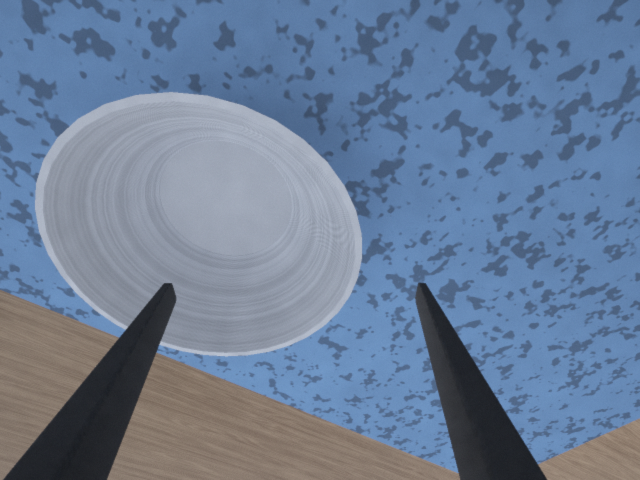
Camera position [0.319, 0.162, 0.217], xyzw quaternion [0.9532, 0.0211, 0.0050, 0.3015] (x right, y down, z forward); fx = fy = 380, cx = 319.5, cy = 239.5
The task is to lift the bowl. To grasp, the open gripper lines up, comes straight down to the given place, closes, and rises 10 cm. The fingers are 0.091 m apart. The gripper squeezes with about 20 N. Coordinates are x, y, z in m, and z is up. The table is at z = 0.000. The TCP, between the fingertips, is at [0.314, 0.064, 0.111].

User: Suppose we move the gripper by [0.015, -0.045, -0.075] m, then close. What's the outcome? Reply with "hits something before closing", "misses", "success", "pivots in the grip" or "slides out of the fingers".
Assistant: pivots in the grip
